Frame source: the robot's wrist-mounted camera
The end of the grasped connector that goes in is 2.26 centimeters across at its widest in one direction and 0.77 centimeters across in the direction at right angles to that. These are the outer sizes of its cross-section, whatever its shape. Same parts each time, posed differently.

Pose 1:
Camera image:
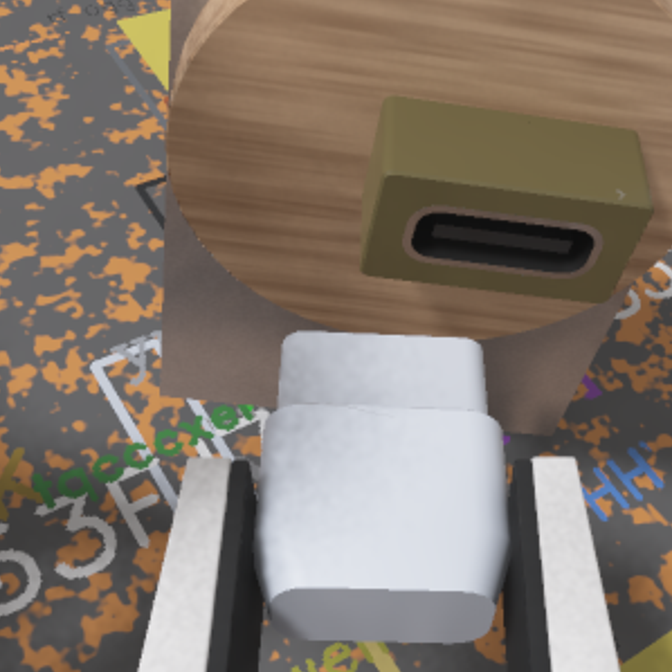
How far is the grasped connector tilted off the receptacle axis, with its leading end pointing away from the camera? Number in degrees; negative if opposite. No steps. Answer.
3
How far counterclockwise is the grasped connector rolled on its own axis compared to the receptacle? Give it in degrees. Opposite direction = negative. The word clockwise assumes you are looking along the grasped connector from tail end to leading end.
6
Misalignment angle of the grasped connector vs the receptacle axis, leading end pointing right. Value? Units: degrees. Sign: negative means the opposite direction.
-1
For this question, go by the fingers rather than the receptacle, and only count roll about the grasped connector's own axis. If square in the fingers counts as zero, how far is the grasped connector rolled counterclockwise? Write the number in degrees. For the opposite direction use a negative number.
-4
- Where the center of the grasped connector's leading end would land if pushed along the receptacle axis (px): [383, 223]

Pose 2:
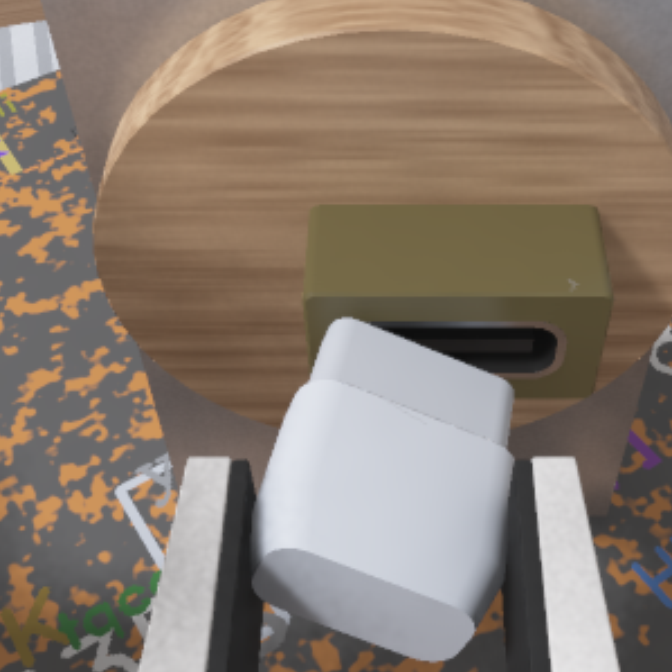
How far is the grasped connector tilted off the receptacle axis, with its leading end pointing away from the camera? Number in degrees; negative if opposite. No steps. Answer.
8
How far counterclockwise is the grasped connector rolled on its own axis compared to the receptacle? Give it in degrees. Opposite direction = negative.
-20
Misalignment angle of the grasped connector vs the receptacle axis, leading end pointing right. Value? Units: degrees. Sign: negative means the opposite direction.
10
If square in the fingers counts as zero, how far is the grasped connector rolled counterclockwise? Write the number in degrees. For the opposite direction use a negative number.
-21
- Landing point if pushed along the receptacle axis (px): [417, 351]

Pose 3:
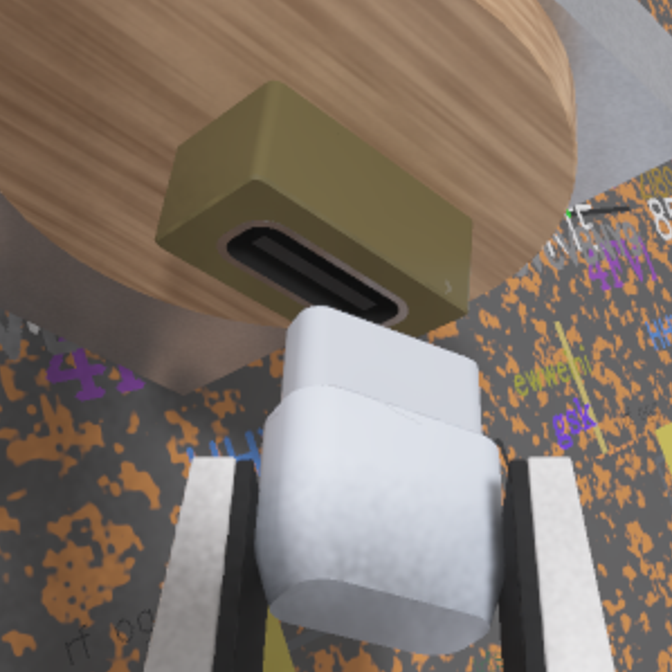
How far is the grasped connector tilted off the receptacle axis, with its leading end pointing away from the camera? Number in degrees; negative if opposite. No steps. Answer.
7
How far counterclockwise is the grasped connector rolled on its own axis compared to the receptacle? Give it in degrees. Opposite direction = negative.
15
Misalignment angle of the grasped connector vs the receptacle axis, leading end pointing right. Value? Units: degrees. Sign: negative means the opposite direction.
-4
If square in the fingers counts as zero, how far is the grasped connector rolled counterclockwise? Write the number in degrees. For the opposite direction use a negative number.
-30
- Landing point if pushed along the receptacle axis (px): [391, 278]

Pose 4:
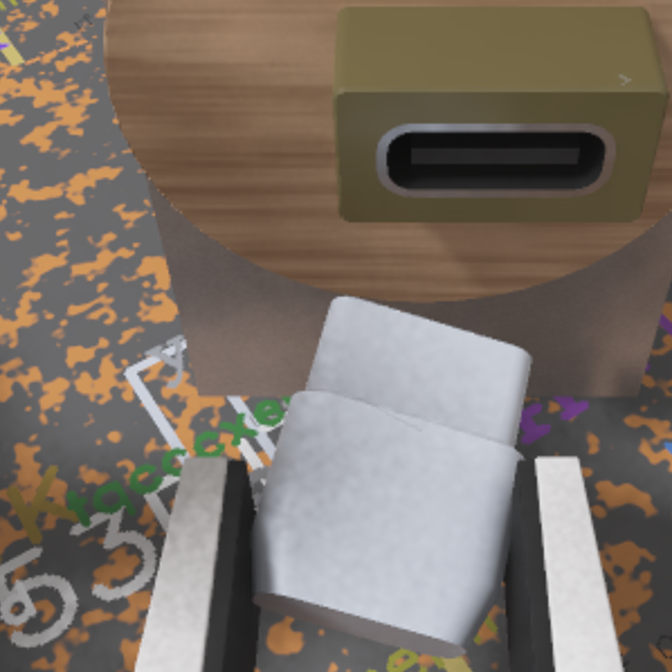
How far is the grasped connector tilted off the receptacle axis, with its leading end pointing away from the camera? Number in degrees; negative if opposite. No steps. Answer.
-12
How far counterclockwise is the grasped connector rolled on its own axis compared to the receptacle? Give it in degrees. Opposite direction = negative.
-13
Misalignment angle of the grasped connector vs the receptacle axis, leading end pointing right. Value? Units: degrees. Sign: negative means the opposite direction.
14
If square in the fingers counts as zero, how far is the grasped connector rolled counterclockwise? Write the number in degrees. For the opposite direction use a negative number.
-12
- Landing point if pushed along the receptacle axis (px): [427, 245]

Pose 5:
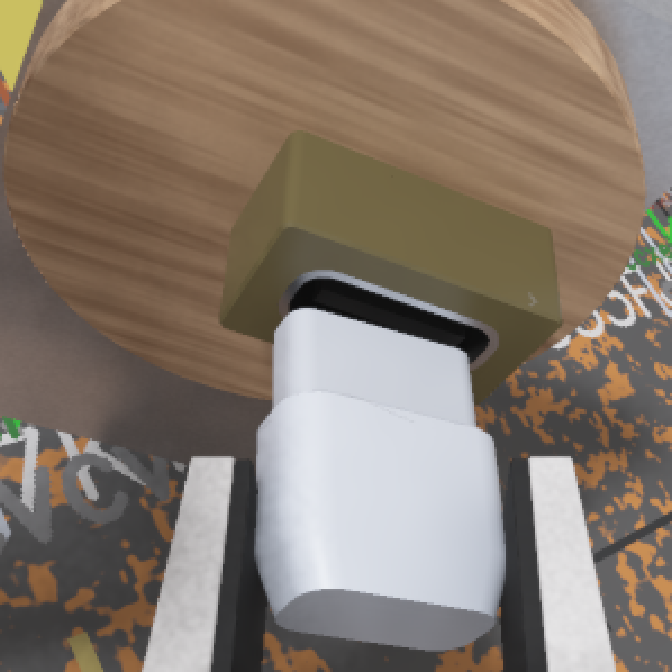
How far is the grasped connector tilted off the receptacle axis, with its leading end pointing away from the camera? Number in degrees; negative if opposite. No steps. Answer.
-2
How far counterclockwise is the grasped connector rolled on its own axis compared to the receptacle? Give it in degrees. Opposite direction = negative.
0
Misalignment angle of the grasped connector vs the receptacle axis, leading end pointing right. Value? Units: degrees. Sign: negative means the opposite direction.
-3
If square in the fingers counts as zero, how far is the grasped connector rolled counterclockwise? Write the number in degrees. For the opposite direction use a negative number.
-29
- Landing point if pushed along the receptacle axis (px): [373, 334]

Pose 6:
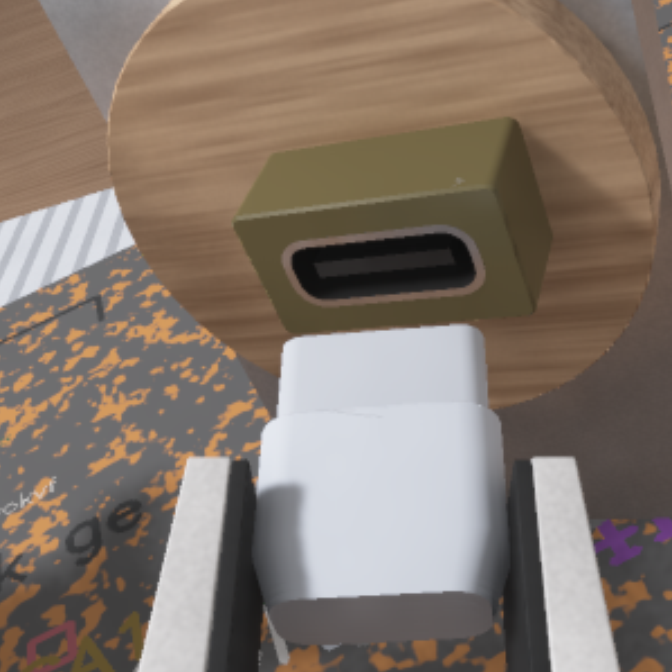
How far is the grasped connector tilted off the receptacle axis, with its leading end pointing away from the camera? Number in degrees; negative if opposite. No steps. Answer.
-3
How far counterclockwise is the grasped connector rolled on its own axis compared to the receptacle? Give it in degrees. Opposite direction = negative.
-13
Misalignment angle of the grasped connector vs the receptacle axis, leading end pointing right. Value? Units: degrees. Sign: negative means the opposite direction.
-16
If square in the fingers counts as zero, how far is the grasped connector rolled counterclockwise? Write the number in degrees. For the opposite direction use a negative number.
7
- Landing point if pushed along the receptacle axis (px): [410, 279]

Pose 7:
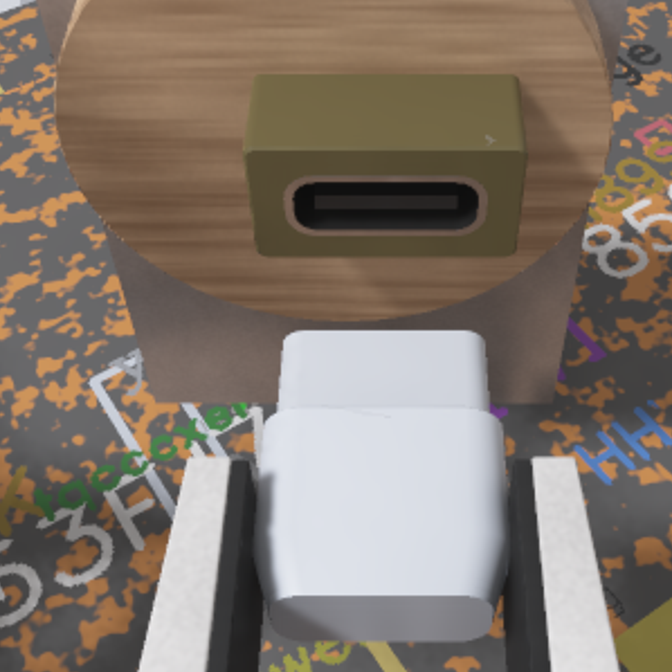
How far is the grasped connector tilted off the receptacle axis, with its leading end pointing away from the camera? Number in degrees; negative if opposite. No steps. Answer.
0
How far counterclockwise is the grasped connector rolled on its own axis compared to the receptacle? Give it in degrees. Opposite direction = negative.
0
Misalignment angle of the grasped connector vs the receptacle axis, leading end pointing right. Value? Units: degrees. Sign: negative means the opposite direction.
0
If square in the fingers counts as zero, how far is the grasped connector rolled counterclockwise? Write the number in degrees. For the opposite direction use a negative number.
0
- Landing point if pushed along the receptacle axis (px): [385, 206]

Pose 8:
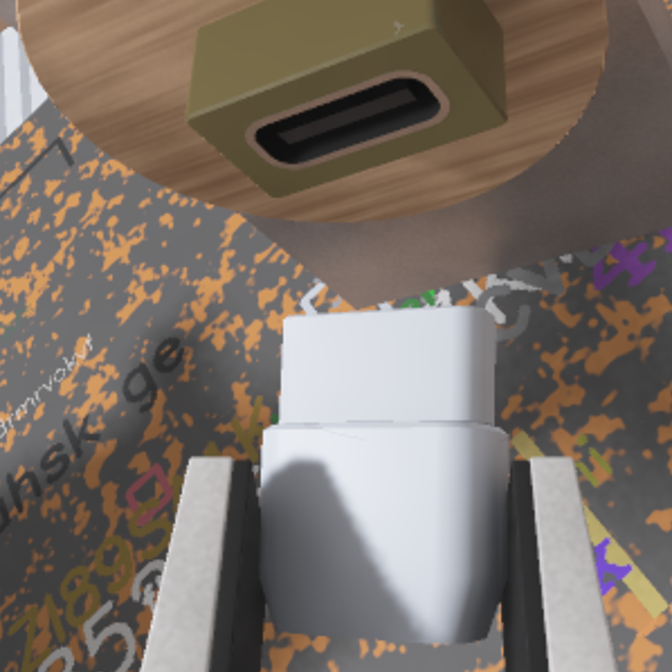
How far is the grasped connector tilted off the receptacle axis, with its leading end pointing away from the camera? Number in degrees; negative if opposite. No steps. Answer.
-18
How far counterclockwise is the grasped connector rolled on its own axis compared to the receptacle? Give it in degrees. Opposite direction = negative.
-5
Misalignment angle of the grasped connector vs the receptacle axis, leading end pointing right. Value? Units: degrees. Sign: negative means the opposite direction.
0
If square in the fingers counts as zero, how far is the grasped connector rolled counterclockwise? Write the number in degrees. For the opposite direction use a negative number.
24
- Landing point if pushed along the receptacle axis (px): [390, 106]
